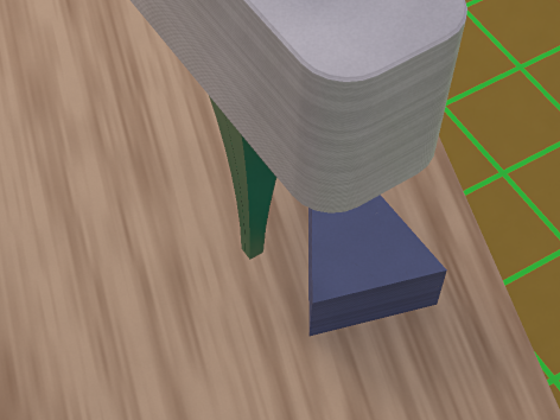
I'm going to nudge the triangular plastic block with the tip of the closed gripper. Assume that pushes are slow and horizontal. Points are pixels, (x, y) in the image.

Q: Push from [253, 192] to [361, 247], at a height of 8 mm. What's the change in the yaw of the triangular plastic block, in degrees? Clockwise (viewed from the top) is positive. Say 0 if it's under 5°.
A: 21
